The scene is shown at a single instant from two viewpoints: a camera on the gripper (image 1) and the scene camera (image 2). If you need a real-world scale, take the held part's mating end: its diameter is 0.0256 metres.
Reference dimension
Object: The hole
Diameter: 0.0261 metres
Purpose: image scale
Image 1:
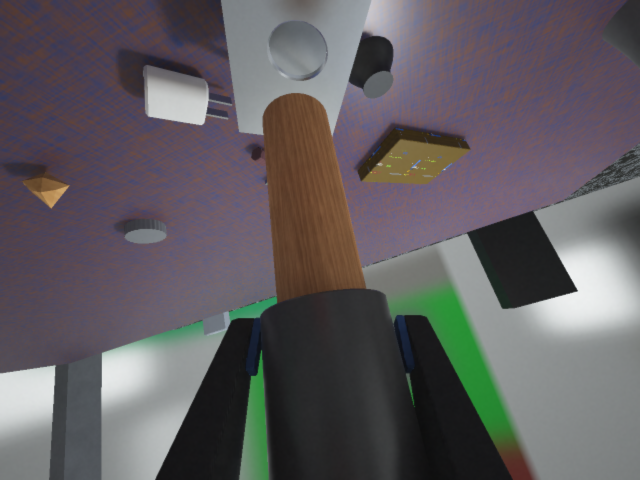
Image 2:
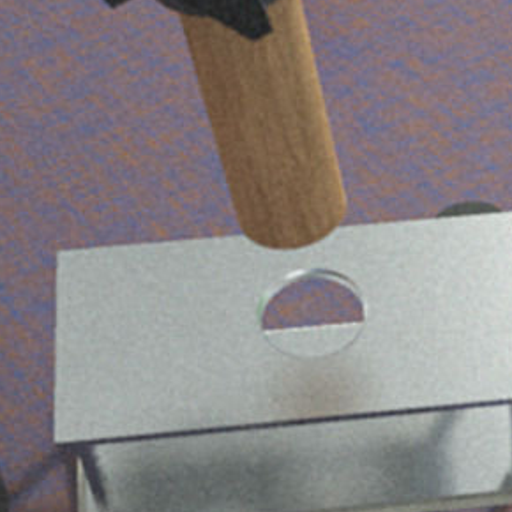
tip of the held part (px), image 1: (295, 122)
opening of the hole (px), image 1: (297, 53)
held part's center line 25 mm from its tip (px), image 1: (303, 172)
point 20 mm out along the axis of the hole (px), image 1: (296, 84)
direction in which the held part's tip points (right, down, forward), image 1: [-0.16, -0.89, 0.43]
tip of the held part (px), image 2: (292, 210)
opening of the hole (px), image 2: (312, 312)
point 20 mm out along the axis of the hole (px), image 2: (305, 266)
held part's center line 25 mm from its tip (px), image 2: (272, 133)
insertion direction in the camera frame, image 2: [-0.05, 0.57, 0.82]
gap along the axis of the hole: 42.4 mm
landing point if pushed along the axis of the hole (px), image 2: (307, 313)
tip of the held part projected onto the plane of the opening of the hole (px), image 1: (297, 50)

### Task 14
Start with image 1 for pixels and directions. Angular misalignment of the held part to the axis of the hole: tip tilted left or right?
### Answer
left

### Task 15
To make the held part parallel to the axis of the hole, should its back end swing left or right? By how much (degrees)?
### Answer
left, 8°

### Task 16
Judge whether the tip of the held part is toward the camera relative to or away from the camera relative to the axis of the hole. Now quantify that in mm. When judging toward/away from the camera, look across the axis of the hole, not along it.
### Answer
toward, 1.3 mm

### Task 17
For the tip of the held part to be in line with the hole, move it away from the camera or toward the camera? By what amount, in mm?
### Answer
away, 1.3 mm

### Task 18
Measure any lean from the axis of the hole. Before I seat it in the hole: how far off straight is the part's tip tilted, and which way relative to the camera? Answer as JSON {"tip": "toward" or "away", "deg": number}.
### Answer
{"tip": "away", "deg": 4}

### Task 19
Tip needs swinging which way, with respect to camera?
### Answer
Toward the camera.

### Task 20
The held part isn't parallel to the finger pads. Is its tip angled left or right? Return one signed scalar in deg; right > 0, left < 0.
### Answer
-8
